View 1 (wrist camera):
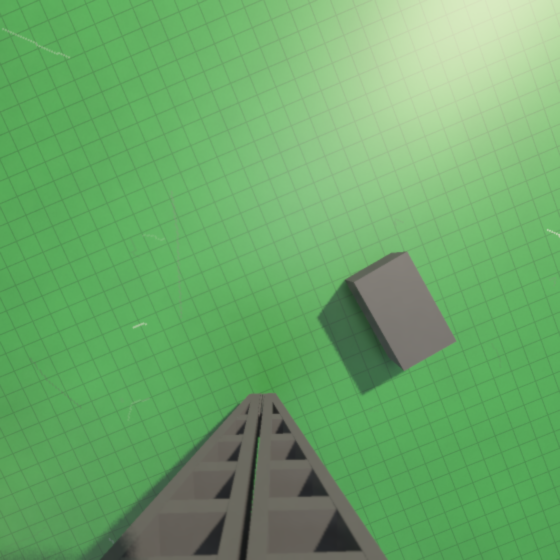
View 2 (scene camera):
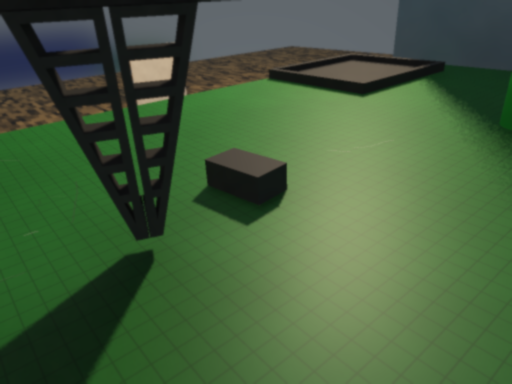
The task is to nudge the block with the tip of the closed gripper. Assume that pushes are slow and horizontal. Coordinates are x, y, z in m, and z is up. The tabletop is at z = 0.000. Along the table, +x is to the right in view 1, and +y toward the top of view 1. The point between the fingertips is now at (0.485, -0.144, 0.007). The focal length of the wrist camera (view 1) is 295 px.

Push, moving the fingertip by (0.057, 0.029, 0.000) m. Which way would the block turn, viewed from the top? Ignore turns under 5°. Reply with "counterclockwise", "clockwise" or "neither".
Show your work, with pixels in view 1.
The push goes from (262, 404) to (404, 334).
In view 1, it goes mostly right.
The center of mass is at (397, 308).
The push's line passes below the center of mass.
Pushing right, below the center of mass, turns it counterclockwise.
Answer: counterclockwise
